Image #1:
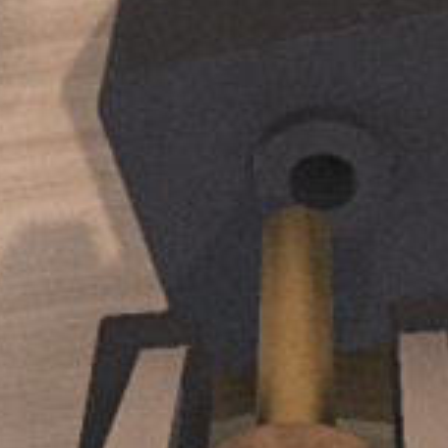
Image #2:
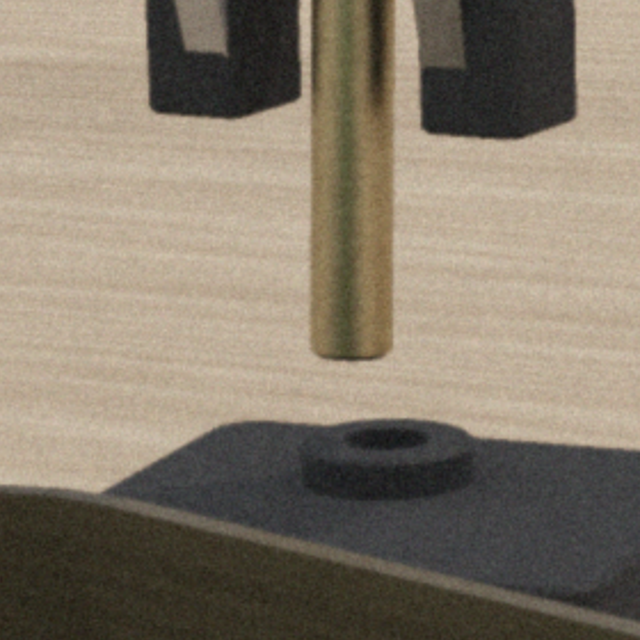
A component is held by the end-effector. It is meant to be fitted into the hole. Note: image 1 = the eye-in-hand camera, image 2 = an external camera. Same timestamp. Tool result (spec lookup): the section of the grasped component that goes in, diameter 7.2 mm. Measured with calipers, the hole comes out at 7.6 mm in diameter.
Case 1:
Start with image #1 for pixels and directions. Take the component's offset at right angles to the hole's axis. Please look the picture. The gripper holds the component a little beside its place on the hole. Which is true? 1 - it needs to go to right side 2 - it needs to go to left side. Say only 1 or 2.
1
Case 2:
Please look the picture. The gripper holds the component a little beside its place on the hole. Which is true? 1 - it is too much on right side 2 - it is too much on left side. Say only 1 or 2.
2
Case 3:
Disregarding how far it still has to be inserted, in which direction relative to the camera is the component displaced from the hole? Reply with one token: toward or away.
away
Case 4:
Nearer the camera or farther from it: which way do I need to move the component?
Nearer the camera.
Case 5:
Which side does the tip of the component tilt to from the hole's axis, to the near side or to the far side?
far side
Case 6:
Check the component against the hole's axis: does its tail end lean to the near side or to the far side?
near side
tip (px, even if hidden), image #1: [296, 231]
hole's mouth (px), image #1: [322, 182]
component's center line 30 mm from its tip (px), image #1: [295, 416]
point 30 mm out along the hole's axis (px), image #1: [322, 364]
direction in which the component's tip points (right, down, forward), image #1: [0.02, -0.63, 0.78]
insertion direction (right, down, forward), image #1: [0.03, -0.66, 0.75]
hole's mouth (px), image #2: [386, 438]
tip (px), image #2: [351, 354]
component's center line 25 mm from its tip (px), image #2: [352, 66]
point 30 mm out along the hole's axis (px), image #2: [377, 96]
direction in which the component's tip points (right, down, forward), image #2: [0.00, 0.98, 0.21]
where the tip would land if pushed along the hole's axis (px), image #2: [353, 437]
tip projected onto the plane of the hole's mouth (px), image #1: [297, 191]
